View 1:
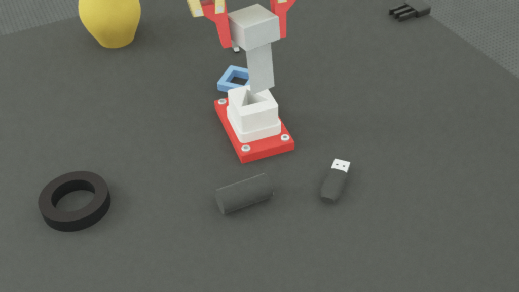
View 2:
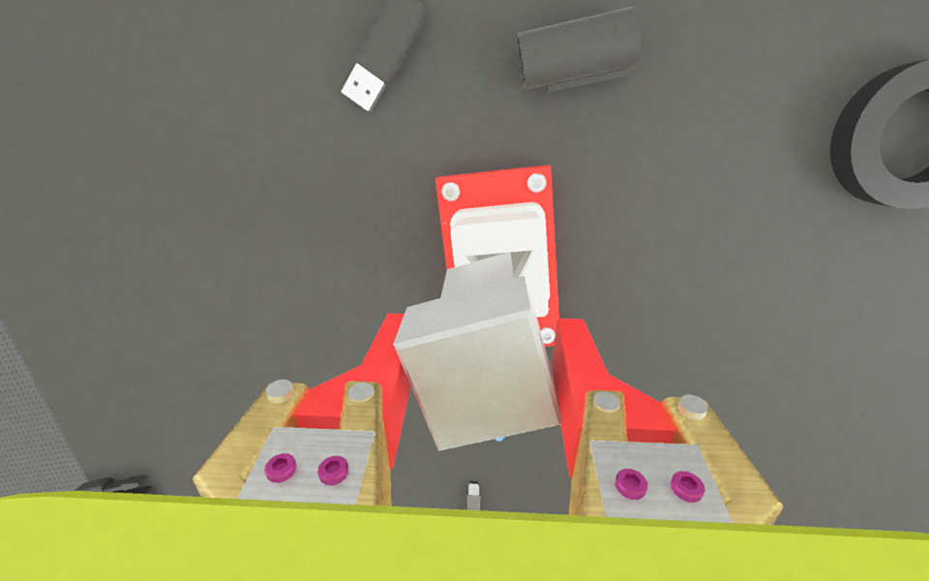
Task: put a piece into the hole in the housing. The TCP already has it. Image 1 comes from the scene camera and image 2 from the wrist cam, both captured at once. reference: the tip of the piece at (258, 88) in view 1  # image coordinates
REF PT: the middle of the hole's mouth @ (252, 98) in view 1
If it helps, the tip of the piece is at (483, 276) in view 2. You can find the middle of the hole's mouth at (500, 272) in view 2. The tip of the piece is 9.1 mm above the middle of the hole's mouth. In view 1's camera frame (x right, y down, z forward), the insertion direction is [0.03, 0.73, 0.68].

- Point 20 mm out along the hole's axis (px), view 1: (251, 77)
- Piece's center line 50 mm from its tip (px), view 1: (252, 29)
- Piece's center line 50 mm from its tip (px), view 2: (481, 357)
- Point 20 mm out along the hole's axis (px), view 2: (499, 289)
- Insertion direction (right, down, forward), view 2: [0.08, -0.30, 0.95]
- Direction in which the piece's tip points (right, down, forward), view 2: [0.05, -0.40, 0.92]
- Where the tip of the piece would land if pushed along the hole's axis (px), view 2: (485, 269)
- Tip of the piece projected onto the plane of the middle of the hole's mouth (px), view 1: (259, 97)

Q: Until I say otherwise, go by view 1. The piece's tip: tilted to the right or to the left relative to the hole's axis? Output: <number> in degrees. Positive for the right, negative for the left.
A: +3

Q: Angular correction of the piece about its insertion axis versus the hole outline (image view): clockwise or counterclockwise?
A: clockwise

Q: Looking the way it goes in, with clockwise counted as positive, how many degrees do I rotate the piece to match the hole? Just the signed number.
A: +11

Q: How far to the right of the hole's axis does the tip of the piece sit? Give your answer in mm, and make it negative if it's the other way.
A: +5.3

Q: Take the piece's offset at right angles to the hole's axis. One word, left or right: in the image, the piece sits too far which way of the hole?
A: right

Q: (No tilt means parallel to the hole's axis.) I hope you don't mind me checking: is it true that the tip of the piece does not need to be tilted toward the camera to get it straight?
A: Yes

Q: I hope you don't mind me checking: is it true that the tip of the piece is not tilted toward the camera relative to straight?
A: No
